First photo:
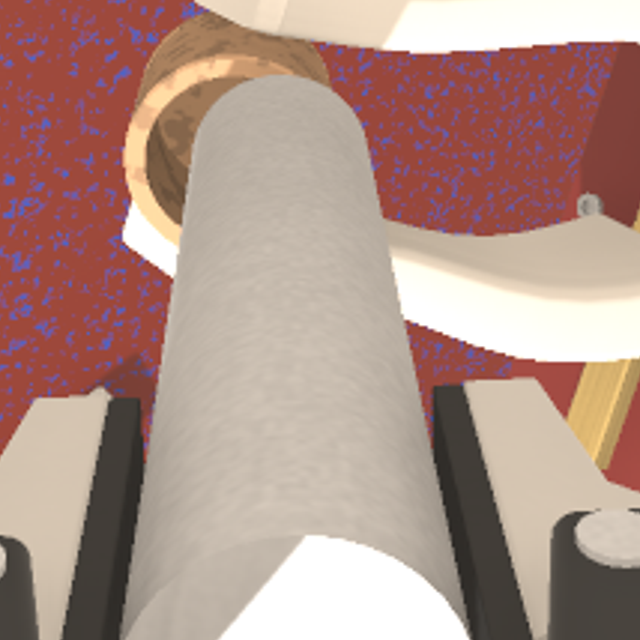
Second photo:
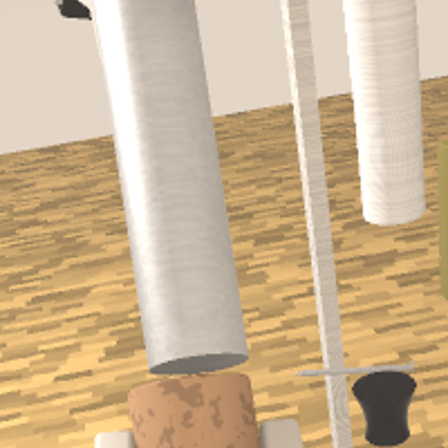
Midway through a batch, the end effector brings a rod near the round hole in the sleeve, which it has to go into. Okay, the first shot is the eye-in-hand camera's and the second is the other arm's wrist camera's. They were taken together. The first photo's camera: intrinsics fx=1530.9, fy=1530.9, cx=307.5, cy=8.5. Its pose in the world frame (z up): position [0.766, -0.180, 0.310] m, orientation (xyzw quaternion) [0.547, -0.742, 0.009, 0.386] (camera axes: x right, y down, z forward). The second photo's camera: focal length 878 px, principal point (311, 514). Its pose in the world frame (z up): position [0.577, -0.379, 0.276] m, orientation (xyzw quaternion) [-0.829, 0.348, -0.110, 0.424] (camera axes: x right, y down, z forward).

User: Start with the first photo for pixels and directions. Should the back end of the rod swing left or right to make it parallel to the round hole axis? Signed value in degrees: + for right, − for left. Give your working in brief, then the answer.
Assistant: Tip at (280, 159)
50 mm back along its center line: (286, 359)
If it were straight, that would be at (288, 364)
The difference has a component of 1.6 px left
At about 12.61 px/mm, that's 1.6 / 12.61 = 0.1 mm
Its back end leans asin(0.1 / 50) = 0° that way
Final answer: 0
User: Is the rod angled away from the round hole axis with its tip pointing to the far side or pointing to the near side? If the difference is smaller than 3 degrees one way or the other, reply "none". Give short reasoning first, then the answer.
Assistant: If it were straight, the rod would be seen about 19° from end-on
It's seen about 18° from end-on
Its back end leans 19 - 18 = 1° to the near side, so its tip points to the far side
Final answer: none
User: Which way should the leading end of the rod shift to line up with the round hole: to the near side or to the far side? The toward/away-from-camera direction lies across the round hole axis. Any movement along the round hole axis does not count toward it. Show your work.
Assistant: The first photo: tip at (280, 159), round hole at (232, 160)
The second photo: tip at (199, 364), round hole at (188, 385)
Let g be the gap along the axis, d the offset away from the first photo's camera, and s the offset to the right in the first photo
s ≈ 5.3 mm
In the first photo it looks -0.4 mm out along the axis: 0.32 g + 0.94 d - 0.04 s = -0.4
In the second photo it looks 3.6 mm out along the axis: 0.99 g + 0.04 d + 0.15 s = 3.6
Solving: g = 2.9 mm, d = -1.2 mm
Final answer: far side
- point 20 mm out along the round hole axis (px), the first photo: (229, 225)
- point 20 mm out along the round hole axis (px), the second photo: (173, 286)
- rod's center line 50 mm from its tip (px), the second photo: (160, 111)
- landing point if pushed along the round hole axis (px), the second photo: (201, 379)
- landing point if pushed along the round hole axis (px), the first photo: (280, 151)
